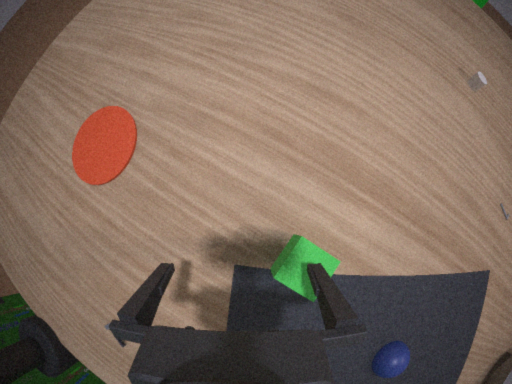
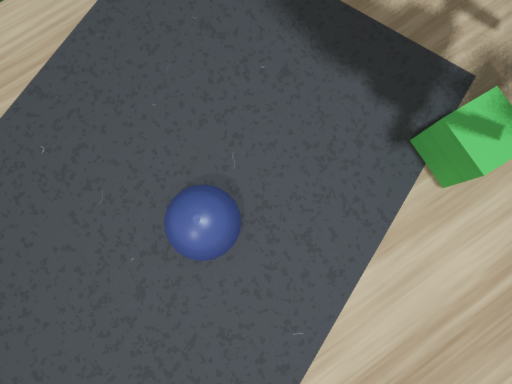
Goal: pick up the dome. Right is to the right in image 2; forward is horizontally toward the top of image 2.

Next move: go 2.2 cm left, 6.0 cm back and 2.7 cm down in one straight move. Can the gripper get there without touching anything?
Yes.
